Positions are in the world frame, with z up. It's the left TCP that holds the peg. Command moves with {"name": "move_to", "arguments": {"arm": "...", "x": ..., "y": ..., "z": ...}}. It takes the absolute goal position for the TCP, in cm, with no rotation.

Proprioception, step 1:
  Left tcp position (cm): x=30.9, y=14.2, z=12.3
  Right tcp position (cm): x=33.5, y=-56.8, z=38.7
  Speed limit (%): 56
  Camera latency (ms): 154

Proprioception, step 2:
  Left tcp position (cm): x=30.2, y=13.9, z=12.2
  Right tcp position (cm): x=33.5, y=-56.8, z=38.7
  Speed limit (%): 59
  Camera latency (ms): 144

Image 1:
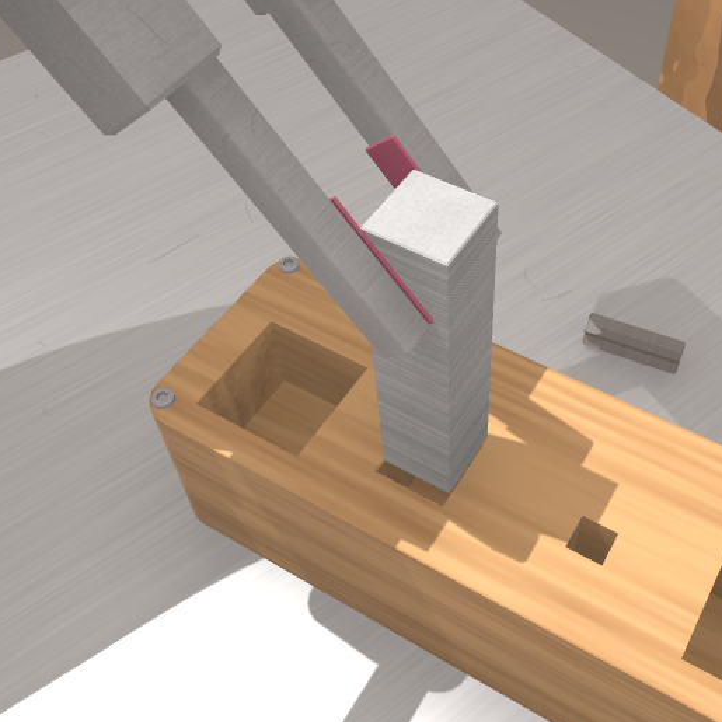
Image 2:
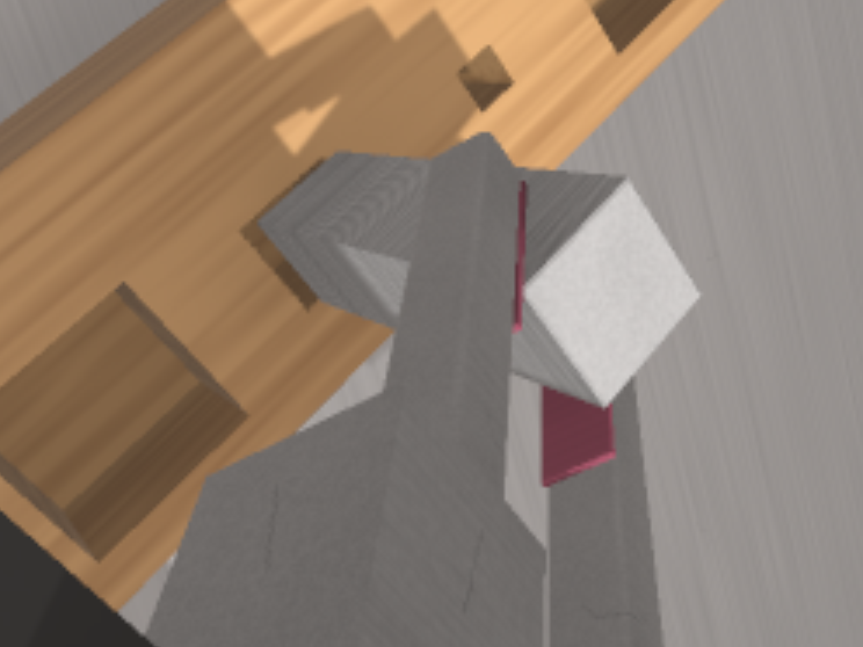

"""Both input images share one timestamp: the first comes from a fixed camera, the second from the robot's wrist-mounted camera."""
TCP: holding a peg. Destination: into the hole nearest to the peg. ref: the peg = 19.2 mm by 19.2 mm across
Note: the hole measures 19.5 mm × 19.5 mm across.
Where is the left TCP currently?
x=30.2, y=13.9, z=12.2

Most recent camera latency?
144 ms

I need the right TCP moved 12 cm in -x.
{"name": "move_to", "arguments": {"arm": "right", "x": 21.5, "y": -56.8, "z": 38.7}}
